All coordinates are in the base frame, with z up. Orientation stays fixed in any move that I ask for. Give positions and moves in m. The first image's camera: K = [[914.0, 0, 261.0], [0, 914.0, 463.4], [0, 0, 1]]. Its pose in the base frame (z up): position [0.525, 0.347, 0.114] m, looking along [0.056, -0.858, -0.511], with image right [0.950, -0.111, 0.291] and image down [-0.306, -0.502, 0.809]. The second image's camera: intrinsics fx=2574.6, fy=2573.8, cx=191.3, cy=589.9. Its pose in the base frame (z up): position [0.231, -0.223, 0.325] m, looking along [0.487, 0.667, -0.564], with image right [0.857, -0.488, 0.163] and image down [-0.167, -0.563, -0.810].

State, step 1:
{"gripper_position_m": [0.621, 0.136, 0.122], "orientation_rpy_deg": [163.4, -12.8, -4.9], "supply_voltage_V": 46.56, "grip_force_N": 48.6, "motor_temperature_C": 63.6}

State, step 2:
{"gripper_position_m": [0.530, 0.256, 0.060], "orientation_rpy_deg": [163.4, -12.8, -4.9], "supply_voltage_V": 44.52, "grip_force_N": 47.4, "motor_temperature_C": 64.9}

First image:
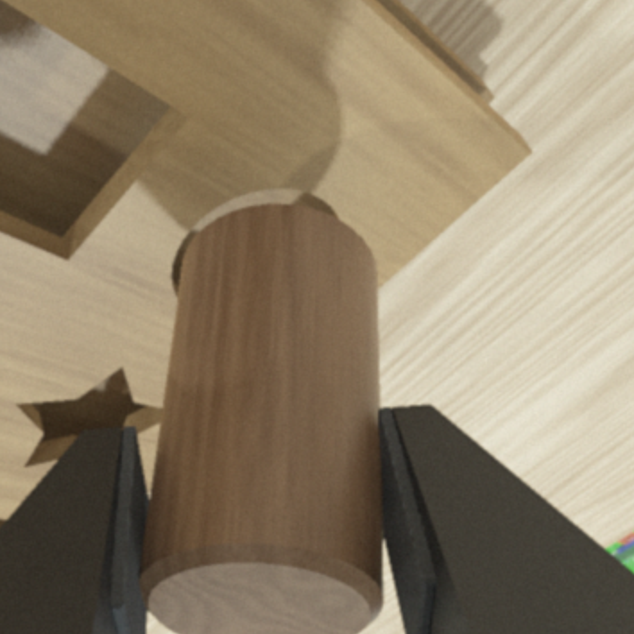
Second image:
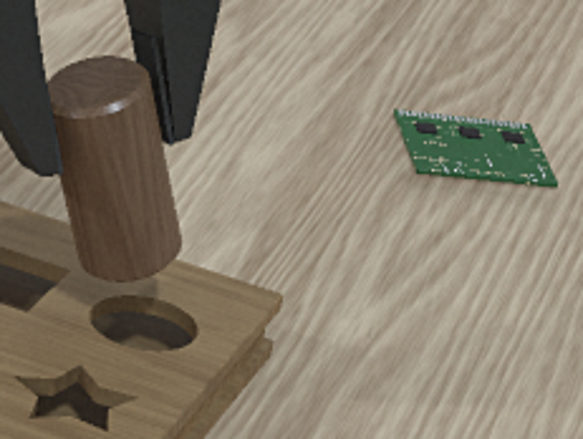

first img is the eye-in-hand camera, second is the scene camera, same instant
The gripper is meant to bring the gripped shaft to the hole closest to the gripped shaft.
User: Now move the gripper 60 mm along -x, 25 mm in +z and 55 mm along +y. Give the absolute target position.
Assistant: [0.470, 0.311, 0.085]
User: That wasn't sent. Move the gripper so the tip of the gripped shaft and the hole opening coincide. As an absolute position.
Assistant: [0.530, 0.245, 0.047]
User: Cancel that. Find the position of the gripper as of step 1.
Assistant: [0.621, 0.136, 0.122]
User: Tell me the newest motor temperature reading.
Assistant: 64.9 C
